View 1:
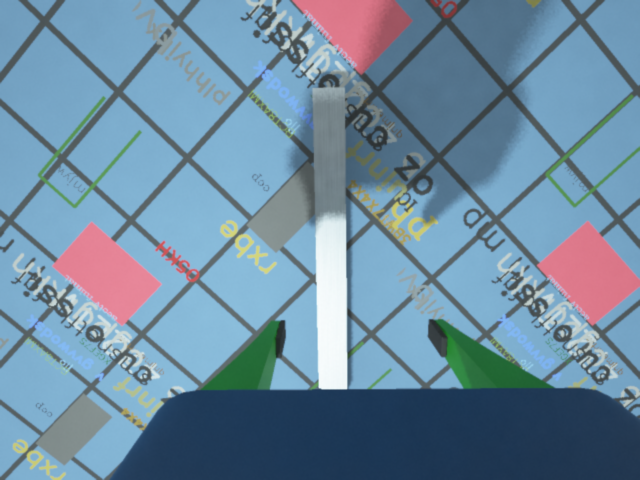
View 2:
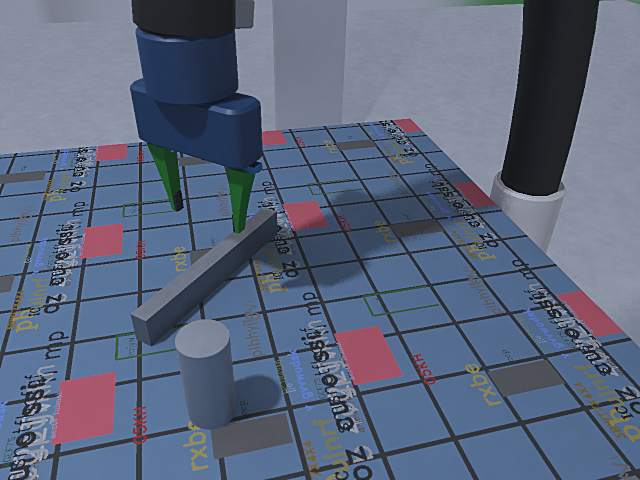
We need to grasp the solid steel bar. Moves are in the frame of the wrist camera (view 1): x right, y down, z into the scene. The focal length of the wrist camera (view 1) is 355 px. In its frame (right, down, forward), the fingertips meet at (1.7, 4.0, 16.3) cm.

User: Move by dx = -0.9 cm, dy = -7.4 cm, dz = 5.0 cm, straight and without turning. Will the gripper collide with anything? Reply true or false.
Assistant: false

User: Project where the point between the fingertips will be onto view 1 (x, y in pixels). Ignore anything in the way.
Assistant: (333, 183)
